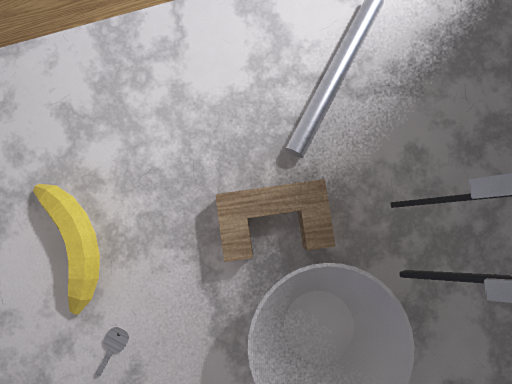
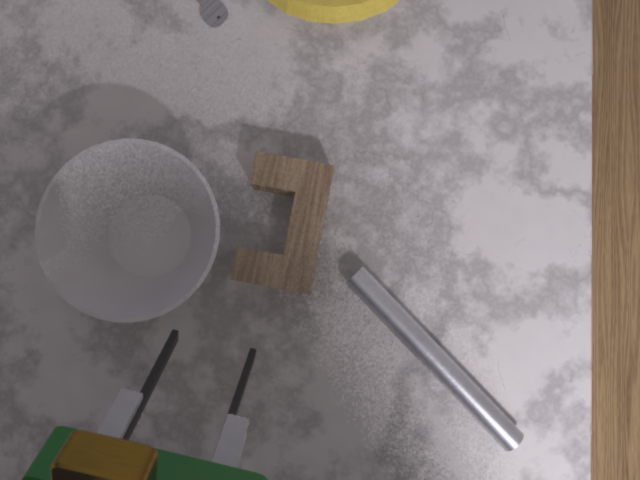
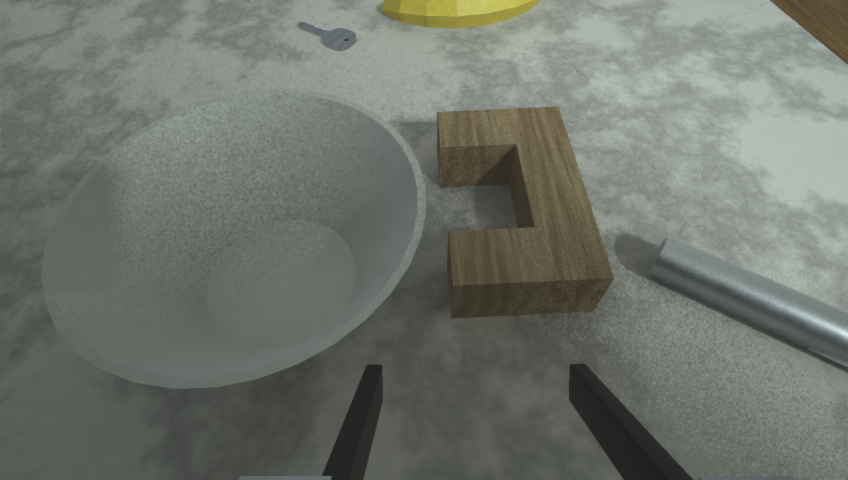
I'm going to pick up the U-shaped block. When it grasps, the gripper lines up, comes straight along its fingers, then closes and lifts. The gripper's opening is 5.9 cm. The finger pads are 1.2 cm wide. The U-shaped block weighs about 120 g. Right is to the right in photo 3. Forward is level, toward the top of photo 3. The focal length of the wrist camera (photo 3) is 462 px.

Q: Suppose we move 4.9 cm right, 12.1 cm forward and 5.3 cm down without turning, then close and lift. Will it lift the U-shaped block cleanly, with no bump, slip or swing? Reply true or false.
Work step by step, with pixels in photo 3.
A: Open fingertips: [489, 198] and [594, 197]
Their height above the table: 0.9 cm
Way in: clear.
The fingers overlap it by 3.6 cm from their tips.
Width at the pads: 3.0 cm
Once gripped, the pads press on it head-on.
Weight: about 120 g
Center of mass: [520, 203]
The pads can hold that.
Answer: true
